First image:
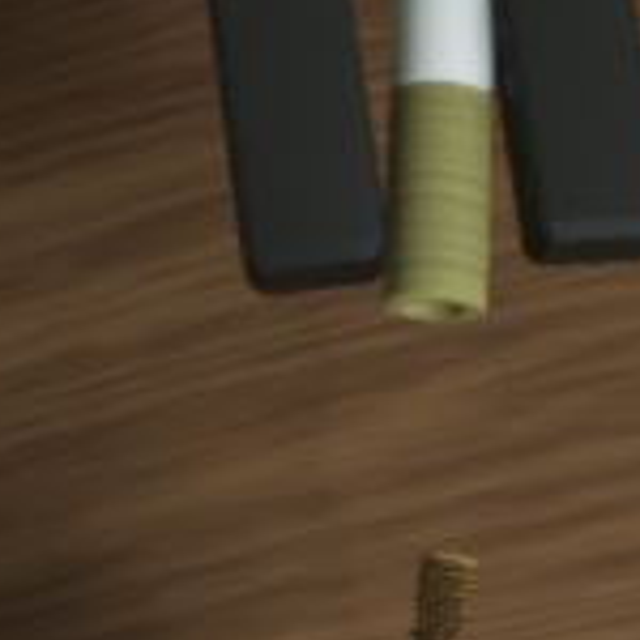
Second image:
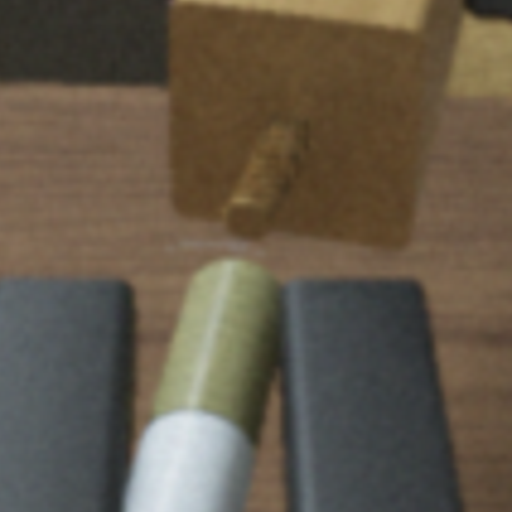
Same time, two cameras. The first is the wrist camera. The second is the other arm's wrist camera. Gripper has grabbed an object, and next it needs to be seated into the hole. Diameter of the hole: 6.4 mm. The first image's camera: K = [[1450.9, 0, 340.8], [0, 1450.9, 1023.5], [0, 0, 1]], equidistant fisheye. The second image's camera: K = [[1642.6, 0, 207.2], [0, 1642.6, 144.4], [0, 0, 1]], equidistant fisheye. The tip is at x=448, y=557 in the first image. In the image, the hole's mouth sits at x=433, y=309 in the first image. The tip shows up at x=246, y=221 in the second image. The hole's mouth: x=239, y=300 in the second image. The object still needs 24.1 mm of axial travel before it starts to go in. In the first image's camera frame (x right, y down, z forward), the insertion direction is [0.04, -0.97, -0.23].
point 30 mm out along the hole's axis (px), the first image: x=421, y=610
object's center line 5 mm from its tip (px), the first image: x=441, y=605
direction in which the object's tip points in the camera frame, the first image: [0.15, -0.96, -0.23]
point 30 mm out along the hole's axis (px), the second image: x=279, y=147
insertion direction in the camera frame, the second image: [-0.17, 0.51, -0.85]
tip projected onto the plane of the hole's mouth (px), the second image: x=211, y=350
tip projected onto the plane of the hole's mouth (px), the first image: x=457, y=328

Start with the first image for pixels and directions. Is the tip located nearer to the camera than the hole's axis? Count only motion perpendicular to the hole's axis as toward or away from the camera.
no

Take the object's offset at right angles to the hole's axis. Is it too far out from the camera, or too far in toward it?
Too far out from the camera, 7 mm.

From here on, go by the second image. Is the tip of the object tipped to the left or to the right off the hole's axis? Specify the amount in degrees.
6° left

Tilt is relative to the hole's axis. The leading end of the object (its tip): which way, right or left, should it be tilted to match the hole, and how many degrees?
Right, 6°

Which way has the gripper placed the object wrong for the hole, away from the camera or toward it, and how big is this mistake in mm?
Away from the camera, 7 mm.
